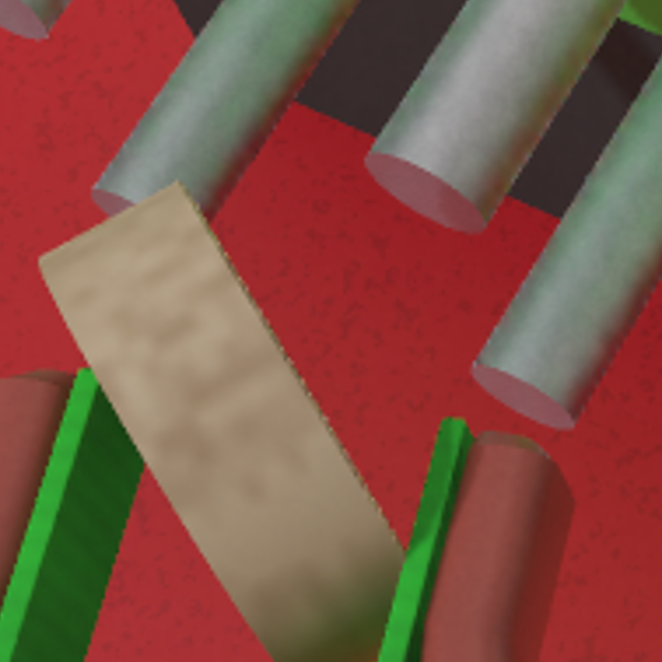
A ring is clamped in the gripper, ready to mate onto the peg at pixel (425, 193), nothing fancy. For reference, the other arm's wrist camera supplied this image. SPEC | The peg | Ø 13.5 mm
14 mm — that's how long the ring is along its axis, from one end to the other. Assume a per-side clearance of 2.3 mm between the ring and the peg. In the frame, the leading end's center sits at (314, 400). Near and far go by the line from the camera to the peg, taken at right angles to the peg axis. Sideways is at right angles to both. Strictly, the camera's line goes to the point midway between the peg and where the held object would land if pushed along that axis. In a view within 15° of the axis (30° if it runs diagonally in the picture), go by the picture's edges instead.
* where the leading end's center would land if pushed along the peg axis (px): (473, 151)
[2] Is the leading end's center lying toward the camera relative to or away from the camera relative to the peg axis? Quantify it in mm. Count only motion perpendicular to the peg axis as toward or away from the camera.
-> toward, 19.2 mm
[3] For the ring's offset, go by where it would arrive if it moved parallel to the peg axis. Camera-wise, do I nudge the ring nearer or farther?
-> farther
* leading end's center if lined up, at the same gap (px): (274, 429)
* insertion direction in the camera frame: [0.44, -0.81, 0.38]
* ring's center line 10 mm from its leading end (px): (213, 459)
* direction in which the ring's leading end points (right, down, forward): [0.83, -0.50, 0.23]
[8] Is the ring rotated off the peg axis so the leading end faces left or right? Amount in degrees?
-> right, 28°
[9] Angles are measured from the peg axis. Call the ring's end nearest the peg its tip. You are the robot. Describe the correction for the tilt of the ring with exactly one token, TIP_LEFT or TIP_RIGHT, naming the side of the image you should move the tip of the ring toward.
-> TIP_LEFT
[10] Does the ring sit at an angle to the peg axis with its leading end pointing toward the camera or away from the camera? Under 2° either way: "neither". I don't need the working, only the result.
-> toward
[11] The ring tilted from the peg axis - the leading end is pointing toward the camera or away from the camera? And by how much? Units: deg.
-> toward, 13°
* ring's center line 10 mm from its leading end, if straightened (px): (254, 496)
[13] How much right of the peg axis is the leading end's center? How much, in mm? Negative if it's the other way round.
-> 1.7
